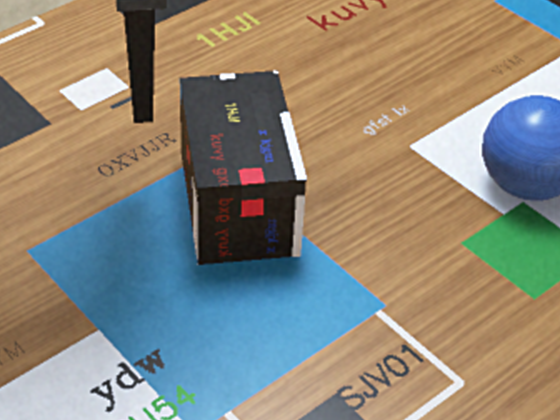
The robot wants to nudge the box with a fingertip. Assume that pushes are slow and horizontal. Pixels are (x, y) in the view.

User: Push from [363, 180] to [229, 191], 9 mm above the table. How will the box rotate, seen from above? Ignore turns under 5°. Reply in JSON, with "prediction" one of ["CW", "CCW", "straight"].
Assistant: {"prediction": "straight"}
